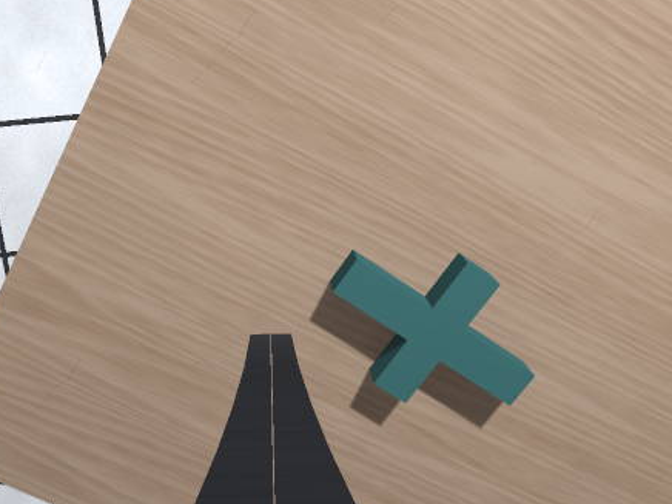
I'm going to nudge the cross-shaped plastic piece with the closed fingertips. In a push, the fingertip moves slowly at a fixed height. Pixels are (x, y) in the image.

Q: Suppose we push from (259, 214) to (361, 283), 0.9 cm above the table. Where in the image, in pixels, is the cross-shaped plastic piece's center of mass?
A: (432, 328)

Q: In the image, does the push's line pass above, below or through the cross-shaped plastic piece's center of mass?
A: Through it

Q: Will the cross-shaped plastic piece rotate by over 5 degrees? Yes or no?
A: No
